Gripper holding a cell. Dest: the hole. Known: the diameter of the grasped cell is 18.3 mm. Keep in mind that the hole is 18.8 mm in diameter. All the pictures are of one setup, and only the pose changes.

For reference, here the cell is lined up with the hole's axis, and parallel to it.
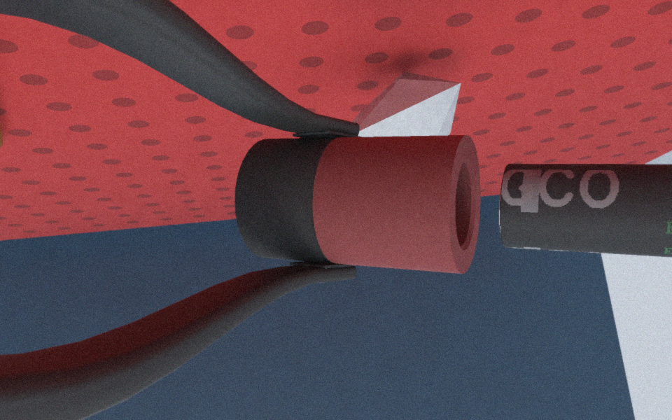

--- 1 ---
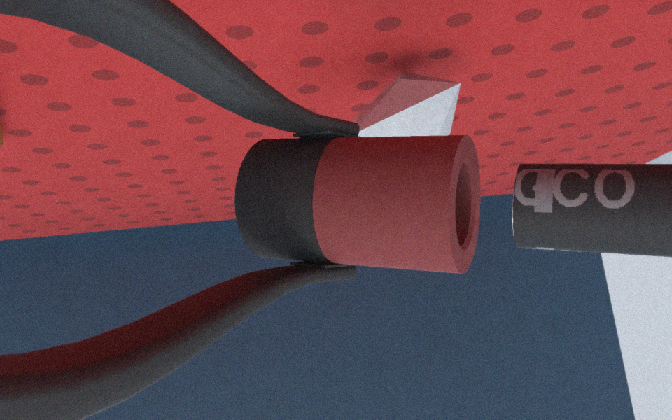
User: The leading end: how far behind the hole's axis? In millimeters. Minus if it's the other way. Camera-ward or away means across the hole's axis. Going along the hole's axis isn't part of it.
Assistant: 0.0

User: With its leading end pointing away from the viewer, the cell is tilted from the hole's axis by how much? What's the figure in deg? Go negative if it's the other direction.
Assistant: 0

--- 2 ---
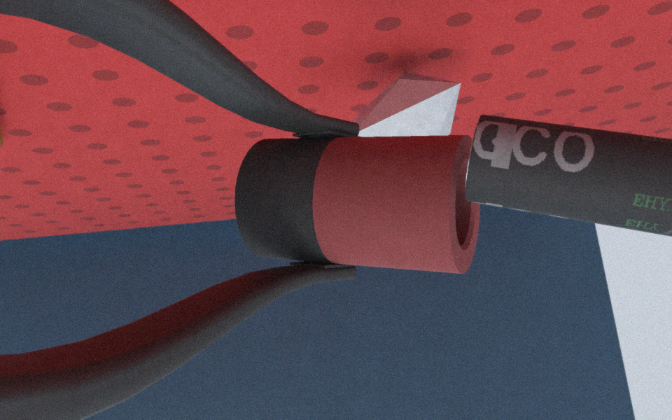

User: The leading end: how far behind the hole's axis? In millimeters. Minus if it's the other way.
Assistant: -8.2

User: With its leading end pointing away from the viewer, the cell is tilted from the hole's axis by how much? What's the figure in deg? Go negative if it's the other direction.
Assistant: -7

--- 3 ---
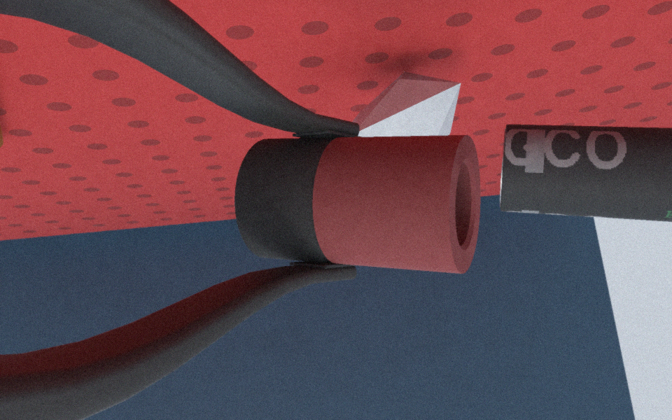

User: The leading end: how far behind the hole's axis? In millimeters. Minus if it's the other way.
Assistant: -5.3

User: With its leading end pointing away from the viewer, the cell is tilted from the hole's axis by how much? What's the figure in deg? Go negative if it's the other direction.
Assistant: -9

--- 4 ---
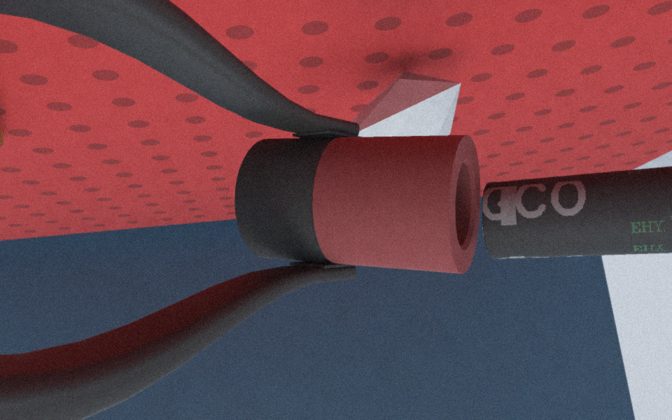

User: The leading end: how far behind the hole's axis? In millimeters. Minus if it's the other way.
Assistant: 11.4

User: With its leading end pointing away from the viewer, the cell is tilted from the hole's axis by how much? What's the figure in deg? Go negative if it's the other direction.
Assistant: 2

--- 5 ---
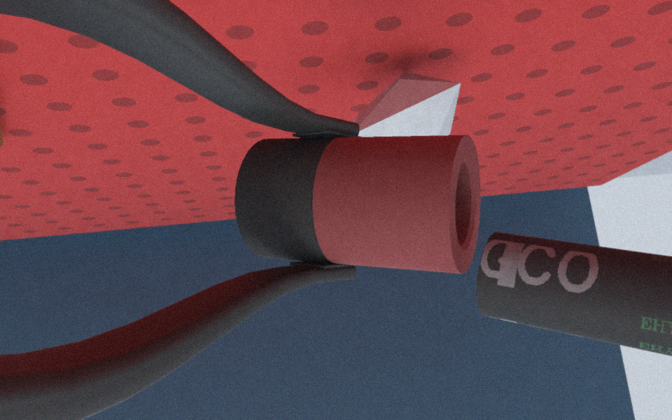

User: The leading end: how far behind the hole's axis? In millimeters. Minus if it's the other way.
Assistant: -2.6

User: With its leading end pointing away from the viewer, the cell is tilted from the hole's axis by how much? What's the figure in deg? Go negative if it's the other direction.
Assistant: 6
